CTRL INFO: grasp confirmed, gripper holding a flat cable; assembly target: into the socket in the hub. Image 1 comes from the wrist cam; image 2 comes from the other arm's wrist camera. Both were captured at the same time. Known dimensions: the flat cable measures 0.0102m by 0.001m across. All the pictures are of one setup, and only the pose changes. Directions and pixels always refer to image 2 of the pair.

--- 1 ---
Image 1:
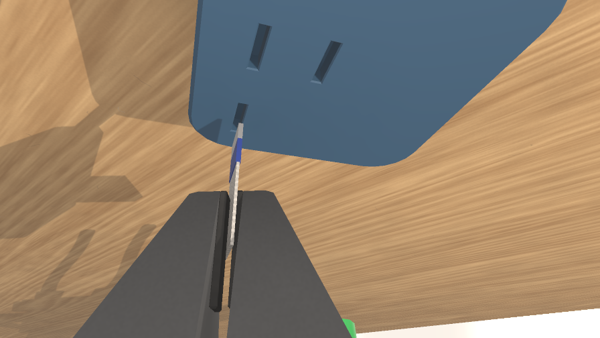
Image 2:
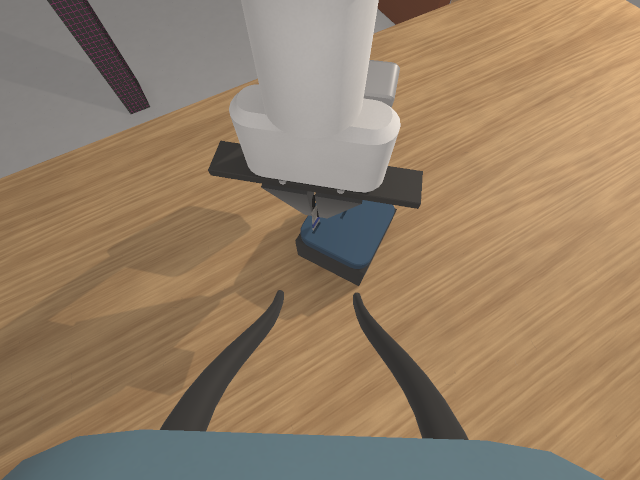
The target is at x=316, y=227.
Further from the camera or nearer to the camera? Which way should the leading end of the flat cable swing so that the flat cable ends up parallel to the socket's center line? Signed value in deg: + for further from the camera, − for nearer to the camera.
0

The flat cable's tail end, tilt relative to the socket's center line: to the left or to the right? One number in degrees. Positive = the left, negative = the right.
0

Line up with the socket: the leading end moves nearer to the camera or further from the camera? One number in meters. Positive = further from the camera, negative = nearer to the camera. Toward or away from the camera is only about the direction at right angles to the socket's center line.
0.000
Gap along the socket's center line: 0.005 m

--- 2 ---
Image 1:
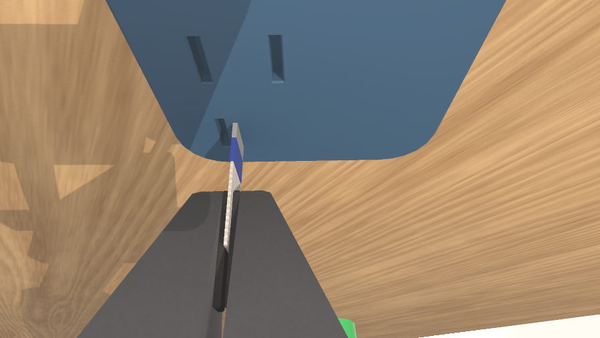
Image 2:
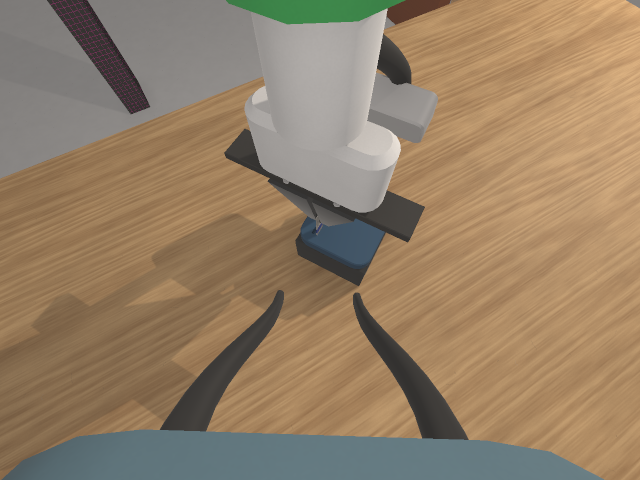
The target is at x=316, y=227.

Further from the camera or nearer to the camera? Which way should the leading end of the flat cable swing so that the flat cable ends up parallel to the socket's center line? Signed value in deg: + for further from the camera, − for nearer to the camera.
0

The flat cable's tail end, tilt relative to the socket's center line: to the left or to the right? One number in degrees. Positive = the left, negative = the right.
0

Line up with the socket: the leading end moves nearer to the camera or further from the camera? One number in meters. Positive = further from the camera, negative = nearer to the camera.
0.002
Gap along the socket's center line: 0.000 m

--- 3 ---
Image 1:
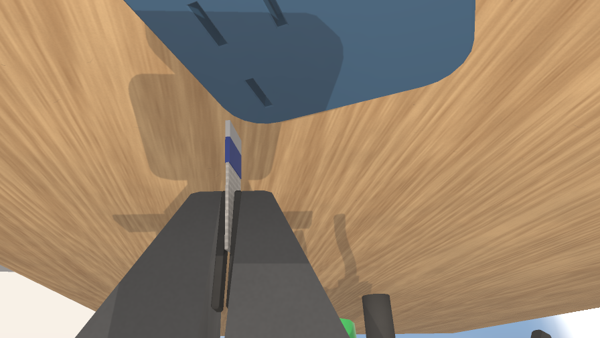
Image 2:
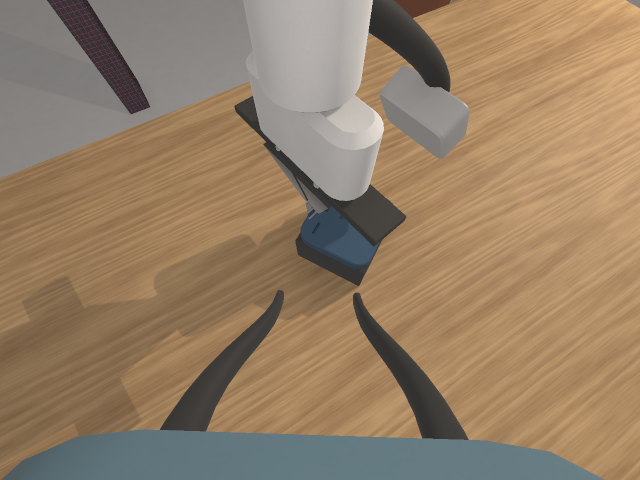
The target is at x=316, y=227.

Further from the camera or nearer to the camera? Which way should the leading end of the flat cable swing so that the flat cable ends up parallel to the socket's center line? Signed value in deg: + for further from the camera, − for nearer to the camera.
-5

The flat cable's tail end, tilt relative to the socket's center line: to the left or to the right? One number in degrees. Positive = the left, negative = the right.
3

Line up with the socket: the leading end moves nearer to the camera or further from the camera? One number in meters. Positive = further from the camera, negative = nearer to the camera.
-0.005
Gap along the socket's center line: 0.012 m

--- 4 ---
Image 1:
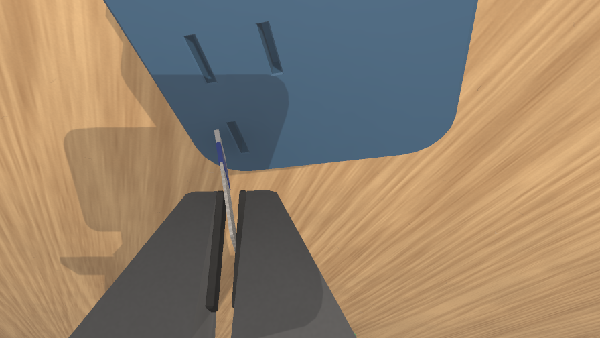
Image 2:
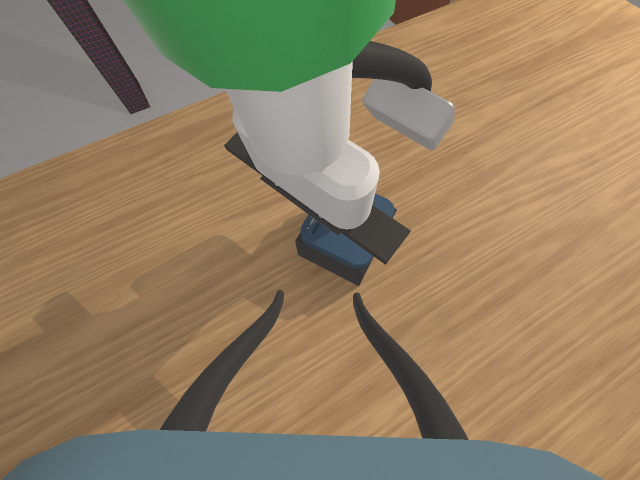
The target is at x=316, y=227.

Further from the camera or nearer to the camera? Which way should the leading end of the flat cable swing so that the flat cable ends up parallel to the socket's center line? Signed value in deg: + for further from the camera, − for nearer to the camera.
-8

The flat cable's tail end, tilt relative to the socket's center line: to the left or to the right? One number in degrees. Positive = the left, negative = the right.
-12

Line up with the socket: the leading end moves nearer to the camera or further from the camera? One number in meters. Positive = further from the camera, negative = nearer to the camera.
-0.002
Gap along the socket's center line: 0.001 m

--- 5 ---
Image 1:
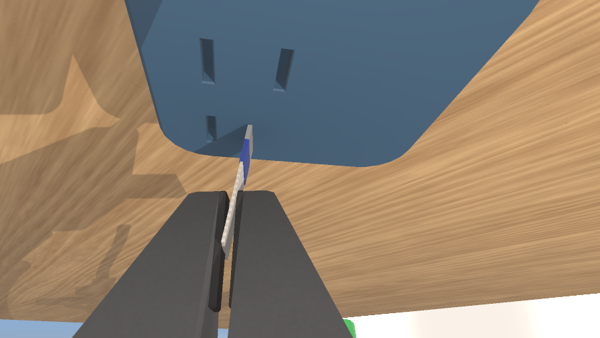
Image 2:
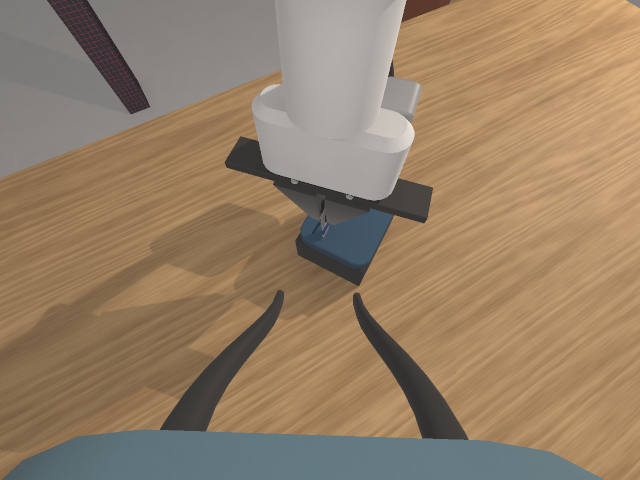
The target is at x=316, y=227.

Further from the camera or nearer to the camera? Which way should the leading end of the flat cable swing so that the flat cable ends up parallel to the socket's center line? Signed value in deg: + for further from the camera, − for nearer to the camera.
8

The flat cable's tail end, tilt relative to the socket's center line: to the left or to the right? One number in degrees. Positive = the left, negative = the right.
4

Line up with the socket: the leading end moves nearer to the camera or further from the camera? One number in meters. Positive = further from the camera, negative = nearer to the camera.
0.005
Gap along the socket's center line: 0.001 m
